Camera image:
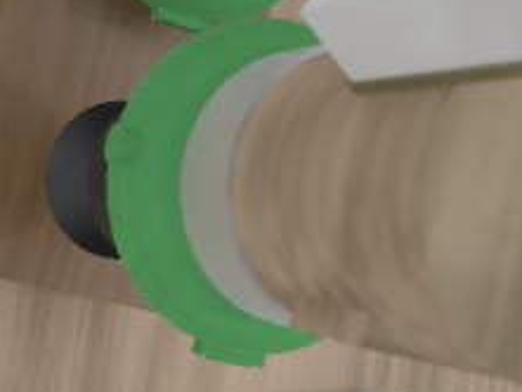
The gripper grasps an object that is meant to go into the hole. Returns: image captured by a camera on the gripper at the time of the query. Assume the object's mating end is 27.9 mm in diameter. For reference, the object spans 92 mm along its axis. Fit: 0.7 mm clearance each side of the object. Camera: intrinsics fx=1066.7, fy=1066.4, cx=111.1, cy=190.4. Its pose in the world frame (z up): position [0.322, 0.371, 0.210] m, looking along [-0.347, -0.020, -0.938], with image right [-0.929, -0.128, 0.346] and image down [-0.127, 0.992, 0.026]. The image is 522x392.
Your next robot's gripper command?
It's lined up and straight, so guide it straight in.
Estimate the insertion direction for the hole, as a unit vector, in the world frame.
[0.00, 0.00, -1.00]
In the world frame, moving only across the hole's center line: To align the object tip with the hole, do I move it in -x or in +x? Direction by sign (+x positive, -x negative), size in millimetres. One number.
0.0
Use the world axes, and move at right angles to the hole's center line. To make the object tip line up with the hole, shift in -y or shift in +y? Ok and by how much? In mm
0.0 mm
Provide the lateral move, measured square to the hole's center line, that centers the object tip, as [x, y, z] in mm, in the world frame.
[0.0, 0.0, 0.0]
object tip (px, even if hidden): (163, 182)
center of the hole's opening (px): (121, 180)
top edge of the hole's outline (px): (124, 101)
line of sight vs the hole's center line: 21°
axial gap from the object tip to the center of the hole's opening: 20.0 mm
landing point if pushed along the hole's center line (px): (121, 180)
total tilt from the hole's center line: 0°
